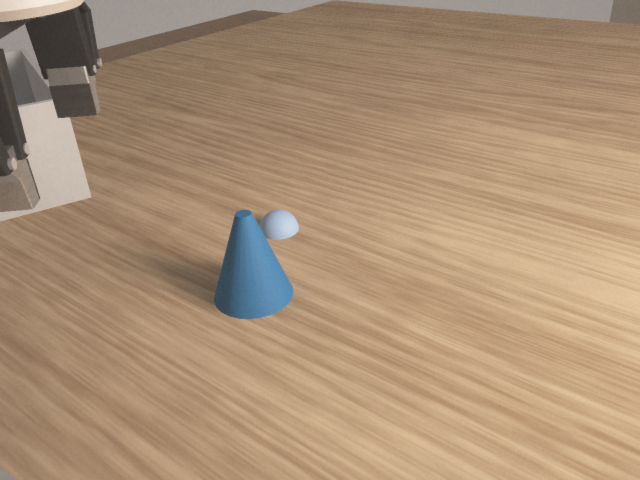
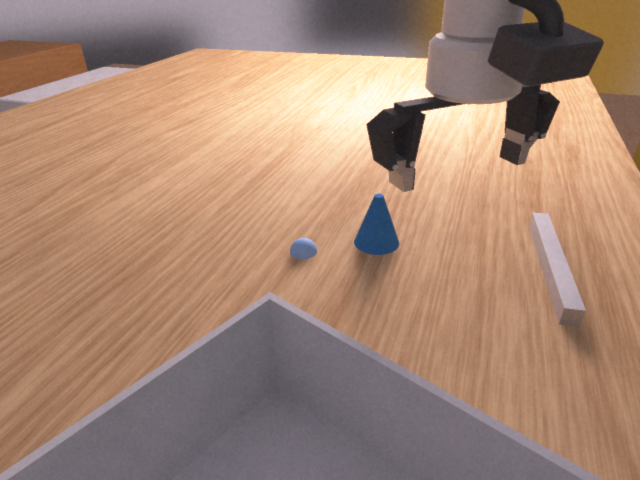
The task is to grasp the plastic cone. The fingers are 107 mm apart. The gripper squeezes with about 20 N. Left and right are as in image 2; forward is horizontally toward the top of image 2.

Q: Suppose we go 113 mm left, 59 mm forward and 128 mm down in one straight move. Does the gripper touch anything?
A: Yes
